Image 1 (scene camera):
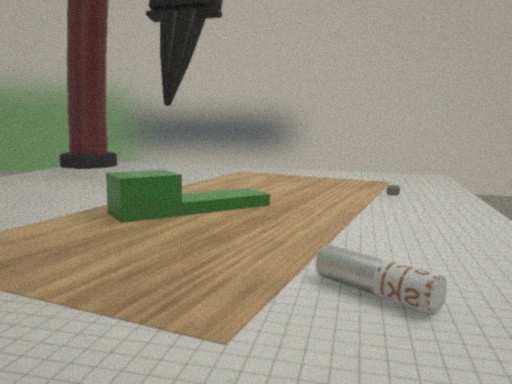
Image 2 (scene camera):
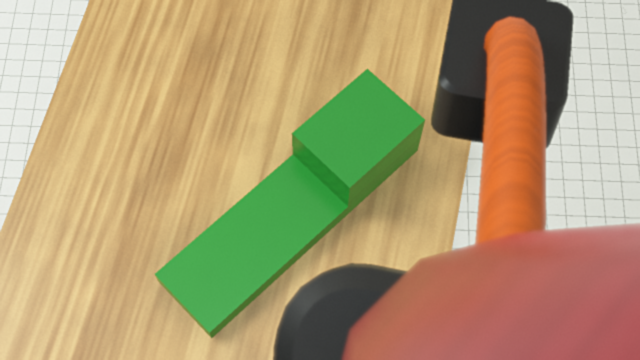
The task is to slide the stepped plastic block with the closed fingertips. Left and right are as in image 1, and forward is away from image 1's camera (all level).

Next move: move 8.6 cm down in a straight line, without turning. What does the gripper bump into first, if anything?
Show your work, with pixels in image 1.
Path of the gripper's tip: (166, 105) to (168, 182)
Height above the table: 9.7 cm to 1.1 cm
Nothing is in the way.
Answer: Nothing
